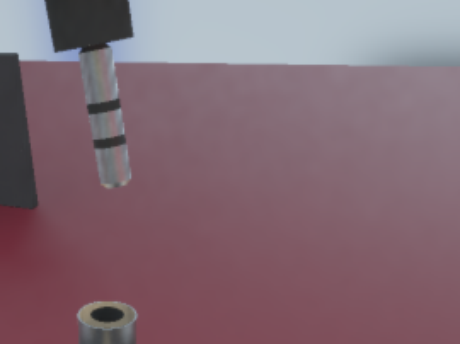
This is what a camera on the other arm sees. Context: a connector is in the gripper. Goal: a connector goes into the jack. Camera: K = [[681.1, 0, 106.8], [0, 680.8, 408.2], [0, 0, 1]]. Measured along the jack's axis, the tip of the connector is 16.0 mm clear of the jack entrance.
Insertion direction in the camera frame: [0.00, 0.81, 0.59]
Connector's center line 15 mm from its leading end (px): (92,34)
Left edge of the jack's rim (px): (90,314)
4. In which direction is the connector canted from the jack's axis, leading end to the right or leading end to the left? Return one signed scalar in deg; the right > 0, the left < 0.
10
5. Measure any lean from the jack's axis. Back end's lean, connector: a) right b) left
b
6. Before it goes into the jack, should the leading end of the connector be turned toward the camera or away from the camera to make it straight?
away
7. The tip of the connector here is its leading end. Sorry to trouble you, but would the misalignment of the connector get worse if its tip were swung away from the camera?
No
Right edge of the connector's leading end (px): (127,183)
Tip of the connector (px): (116,185)
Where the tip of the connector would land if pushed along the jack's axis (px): (115,313)
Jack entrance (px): (107,314)
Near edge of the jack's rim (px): (107,322)
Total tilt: 13°
